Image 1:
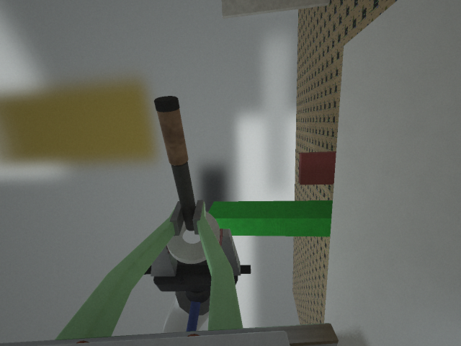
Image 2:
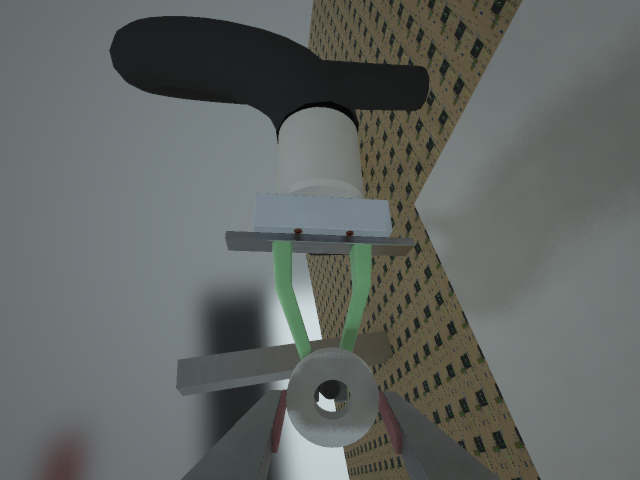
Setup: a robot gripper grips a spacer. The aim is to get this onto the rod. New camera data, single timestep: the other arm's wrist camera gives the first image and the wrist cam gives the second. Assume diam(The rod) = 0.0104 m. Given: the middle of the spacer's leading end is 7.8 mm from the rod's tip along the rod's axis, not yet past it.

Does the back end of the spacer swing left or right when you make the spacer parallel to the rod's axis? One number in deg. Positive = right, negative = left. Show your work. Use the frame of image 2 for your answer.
Leading end at [332, 392]
10 mm back along its center line: [333, 401]
If it were straight, that would be at [335, 395]
The difference has a component of 2.6 px left
At about 2.13 px/mm, that's 2.6 / 2.13 = 1.2 mm
Its back end leans asin(1.2 / 10) = 7° that way, so its leading end points right
Final answer: 7

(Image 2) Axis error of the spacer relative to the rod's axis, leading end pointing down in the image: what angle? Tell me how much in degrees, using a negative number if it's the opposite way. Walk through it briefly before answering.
Leading end at [332, 392]
10 mm back along its center line: [333, 401]
If it were straight, that would be at [335, 395]
The difference has a component of 6.2 px down in the image
At about 2.38 px/mm, that's 6.2 / 2.38 = 2.6 mm
Its back end leans asin(2.6 / 10) = 15° that way, so its leading end points up in the image
Final answer: -15

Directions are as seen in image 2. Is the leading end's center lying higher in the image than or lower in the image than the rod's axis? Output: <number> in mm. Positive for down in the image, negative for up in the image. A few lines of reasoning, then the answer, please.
Leading end at [332, 392], rod at [330, 388]
Gap along the axis ≈ 7.8 mm
Pushed straight on, it lands at [329, 390]
Its miss has a component of 1.5 px down in the image
Scale that way ≈ 2.13 px/mm
Offset = 1.5 / 2.13 = 0.7 mm
Final answer: 0.7
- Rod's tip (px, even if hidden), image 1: [192, 226]
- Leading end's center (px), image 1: [193, 232]
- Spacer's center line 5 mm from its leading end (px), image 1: [193, 235]
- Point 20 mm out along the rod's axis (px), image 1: [196, 242]
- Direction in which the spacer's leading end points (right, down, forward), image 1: [0.10, -0.66, -0.74]
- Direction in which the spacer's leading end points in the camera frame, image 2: [-0.01, 0.04, 1.00]
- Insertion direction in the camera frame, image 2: [-0.14, 0.30, 0.94]
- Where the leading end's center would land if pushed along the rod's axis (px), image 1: [191, 226]
